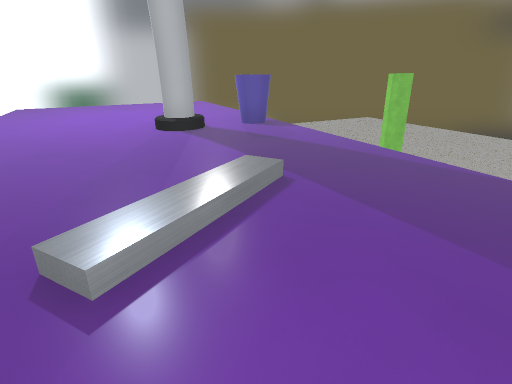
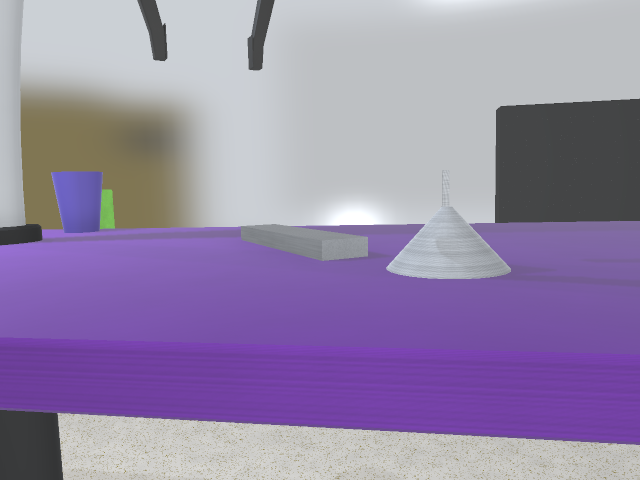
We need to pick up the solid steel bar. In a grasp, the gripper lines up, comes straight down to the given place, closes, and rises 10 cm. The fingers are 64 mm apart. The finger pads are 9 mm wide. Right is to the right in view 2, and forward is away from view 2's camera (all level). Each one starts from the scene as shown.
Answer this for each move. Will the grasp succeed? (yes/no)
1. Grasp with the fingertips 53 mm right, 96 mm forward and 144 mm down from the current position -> yes
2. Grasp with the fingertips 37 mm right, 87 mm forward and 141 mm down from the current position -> no
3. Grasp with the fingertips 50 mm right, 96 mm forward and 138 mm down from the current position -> yes
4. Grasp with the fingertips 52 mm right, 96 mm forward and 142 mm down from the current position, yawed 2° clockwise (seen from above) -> yes
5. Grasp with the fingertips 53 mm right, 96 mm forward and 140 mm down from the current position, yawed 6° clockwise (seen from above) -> yes
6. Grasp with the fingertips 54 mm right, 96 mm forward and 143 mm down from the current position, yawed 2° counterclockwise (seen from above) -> yes
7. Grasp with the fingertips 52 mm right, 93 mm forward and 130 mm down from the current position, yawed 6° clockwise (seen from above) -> no
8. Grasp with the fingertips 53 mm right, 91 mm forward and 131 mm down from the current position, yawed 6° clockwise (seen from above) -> no
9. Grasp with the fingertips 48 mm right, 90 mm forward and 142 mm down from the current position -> yes
